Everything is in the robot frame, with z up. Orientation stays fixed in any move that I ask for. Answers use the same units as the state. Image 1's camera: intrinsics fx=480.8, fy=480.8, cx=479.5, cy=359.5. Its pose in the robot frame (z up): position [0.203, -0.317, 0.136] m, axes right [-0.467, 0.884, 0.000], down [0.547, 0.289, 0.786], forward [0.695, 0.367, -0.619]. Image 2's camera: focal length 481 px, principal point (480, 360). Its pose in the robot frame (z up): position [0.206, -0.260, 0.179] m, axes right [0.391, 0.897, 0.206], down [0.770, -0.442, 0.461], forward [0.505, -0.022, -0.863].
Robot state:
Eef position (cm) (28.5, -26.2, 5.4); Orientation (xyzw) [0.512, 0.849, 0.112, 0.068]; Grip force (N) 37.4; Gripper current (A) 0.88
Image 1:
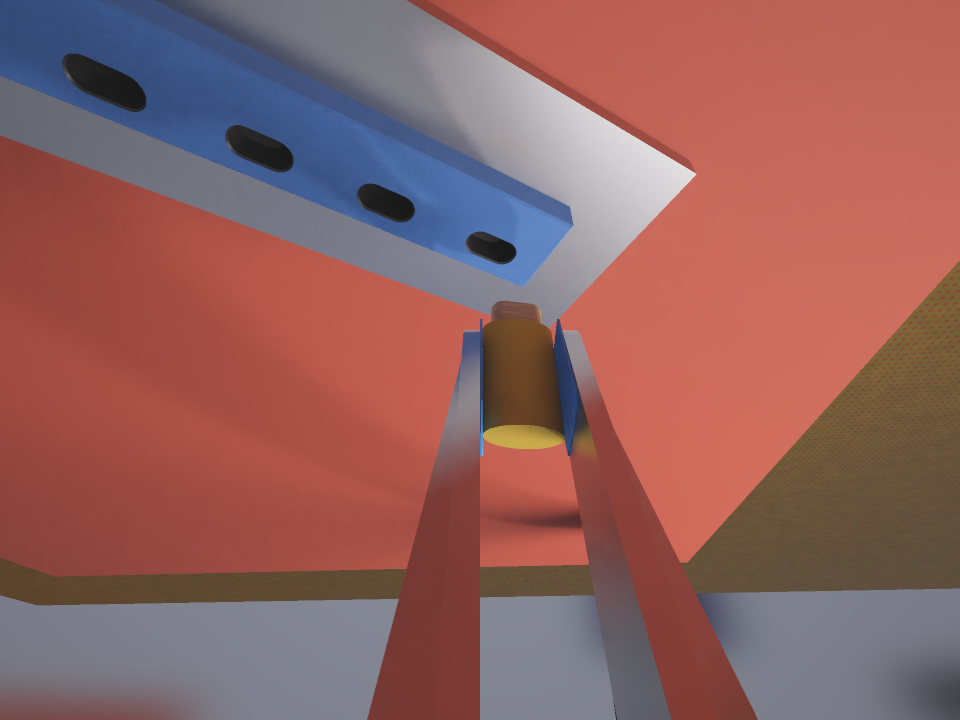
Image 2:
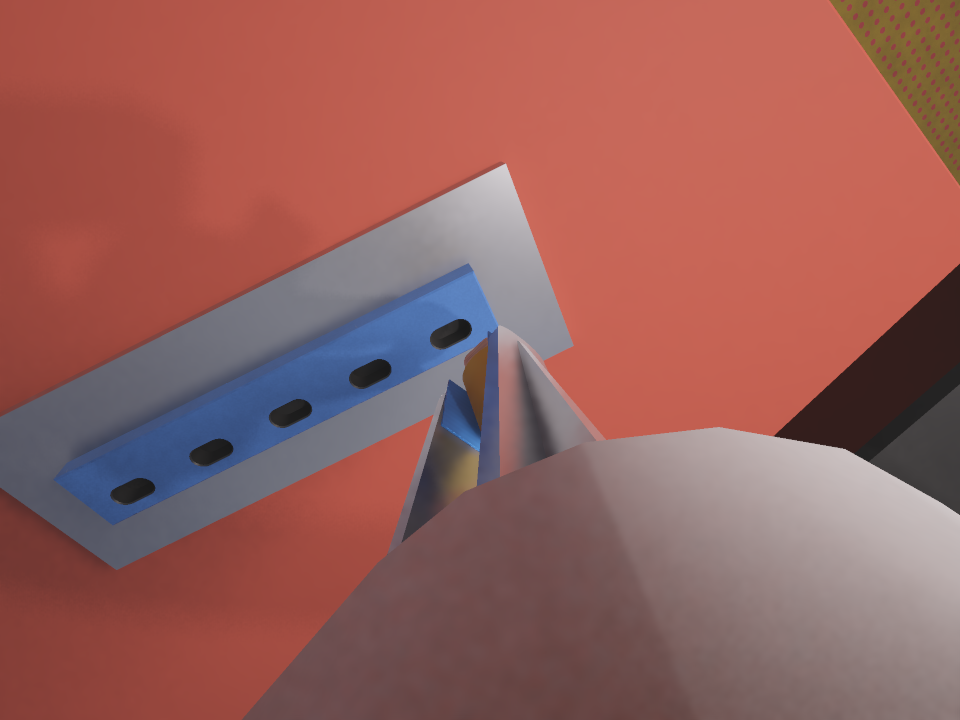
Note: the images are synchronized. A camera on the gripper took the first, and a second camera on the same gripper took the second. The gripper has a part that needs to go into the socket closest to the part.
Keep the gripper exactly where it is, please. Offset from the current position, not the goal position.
(0.0, 0.0, 0.0)
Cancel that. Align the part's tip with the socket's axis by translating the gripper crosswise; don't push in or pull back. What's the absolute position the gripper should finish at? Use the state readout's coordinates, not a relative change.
(28.5, -26.9, 5.4)
